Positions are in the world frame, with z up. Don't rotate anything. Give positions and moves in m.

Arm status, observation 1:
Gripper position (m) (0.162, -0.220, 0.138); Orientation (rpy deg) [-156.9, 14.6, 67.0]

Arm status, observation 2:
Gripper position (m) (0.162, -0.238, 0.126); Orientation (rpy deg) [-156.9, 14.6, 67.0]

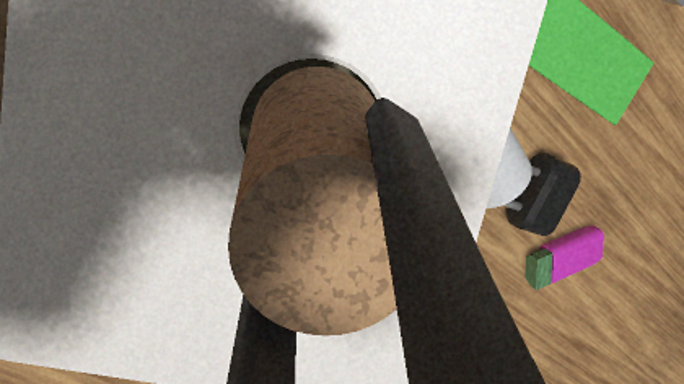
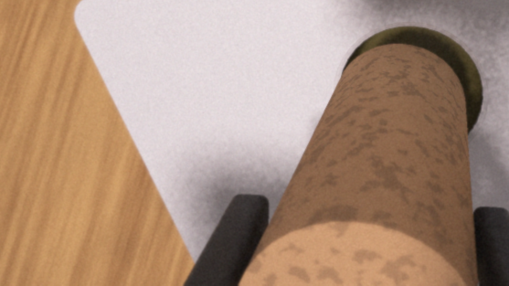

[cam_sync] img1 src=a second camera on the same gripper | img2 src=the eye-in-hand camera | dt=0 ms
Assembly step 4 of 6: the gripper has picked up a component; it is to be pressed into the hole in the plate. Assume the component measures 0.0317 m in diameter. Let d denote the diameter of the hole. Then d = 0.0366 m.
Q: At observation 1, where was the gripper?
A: (0.162, -0.220, 0.138)
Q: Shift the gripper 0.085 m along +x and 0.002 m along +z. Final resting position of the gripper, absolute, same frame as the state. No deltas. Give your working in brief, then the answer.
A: Now at (0.162, -0.238, 0.126)
Move by (0.085, 0.000, 0.002)
x: 0.162 + 0.085 = 0.247
y: -0.238 + 0.000 = -0.238
z: 0.126 + 0.002 = 0.128
Final answer: (0.247, -0.238, 0.128)
